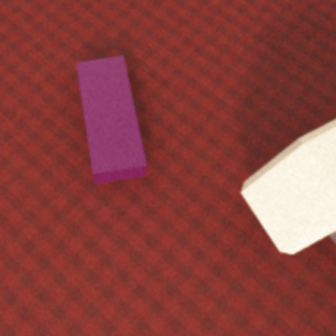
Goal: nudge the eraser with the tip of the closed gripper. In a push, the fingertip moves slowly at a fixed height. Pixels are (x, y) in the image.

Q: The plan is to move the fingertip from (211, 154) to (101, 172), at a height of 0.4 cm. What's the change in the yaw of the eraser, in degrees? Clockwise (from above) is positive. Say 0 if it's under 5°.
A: 33
